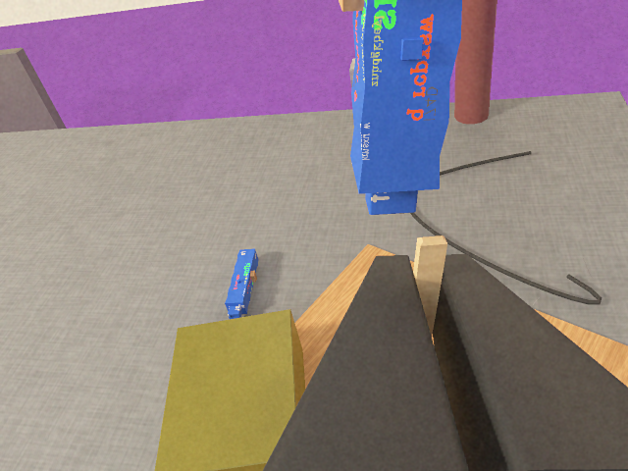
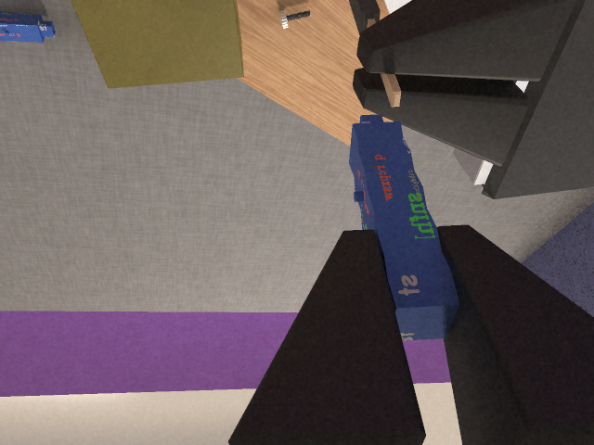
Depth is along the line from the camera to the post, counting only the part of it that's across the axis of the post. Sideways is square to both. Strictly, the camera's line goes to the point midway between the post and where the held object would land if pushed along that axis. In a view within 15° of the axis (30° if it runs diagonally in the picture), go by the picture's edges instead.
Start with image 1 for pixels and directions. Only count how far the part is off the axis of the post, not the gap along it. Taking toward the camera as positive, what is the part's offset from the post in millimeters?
-6.4 mm
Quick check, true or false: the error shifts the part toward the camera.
False
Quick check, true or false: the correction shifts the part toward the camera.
True
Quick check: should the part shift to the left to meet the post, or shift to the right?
It should shift to the right.
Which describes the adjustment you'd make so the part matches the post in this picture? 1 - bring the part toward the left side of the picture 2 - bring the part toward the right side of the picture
2
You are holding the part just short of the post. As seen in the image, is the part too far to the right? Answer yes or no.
No
